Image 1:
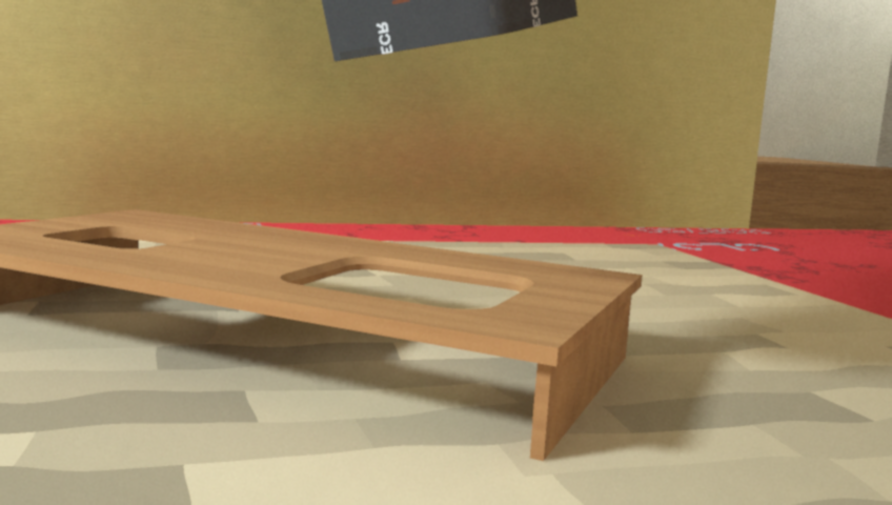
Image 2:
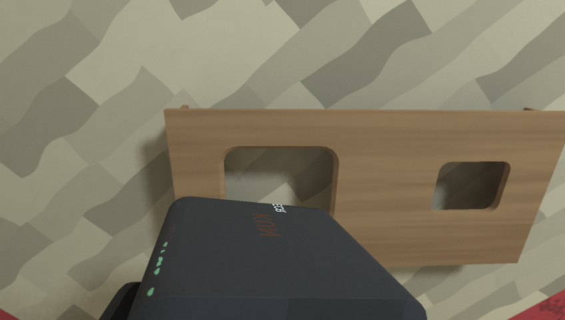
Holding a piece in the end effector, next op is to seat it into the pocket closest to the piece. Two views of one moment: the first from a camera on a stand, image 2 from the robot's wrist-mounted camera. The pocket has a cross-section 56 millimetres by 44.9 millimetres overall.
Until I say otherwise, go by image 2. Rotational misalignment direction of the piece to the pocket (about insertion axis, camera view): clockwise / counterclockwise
clockwise

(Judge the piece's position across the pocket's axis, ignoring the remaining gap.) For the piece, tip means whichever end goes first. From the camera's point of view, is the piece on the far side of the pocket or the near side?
The near side

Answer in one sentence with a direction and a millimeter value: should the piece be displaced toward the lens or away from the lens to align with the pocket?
It should be displaced 8.9 mm away from the lens.

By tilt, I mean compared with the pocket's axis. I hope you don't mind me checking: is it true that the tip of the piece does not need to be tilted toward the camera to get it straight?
No

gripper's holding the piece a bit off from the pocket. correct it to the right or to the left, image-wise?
to the right

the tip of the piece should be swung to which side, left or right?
right
